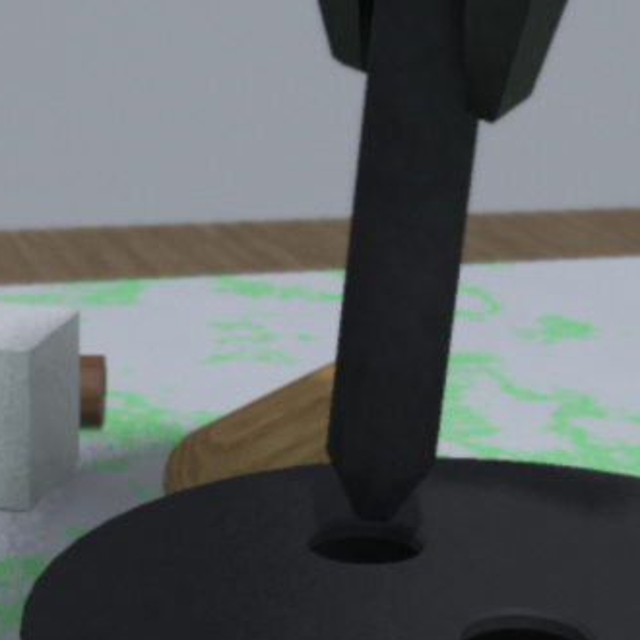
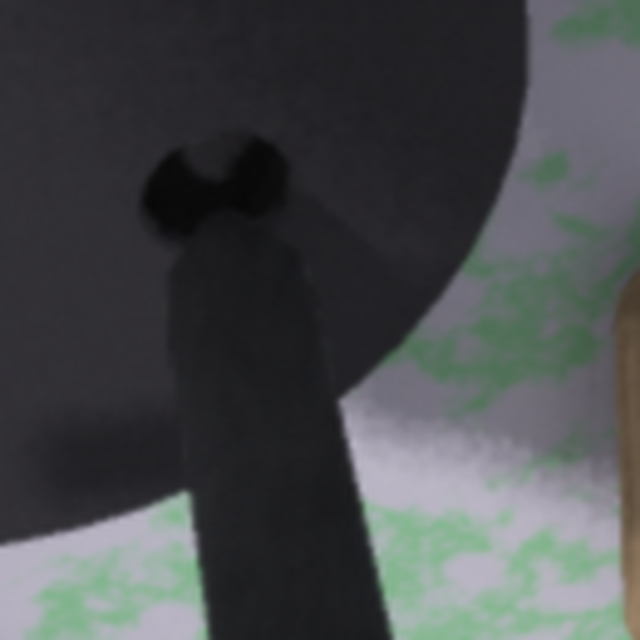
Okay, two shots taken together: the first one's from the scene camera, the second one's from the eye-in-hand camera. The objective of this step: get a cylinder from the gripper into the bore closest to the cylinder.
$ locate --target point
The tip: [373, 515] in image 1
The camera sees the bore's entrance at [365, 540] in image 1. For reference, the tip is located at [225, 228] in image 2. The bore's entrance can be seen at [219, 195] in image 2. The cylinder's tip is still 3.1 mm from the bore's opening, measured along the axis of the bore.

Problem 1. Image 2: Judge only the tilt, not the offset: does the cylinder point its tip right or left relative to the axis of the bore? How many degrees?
4.8° right
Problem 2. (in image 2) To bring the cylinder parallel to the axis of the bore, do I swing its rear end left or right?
right
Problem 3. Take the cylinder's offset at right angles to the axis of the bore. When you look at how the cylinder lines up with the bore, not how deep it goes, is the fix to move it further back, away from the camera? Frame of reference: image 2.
No
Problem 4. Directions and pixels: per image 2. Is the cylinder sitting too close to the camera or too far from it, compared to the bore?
Too far
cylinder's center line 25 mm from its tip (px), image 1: [395, 332]
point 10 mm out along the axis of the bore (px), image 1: [368, 467]
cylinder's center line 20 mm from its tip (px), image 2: [253, 380]
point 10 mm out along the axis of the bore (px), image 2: [241, 264]
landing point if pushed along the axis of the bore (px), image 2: [218, 207]
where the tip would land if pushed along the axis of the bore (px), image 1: [372, 537]
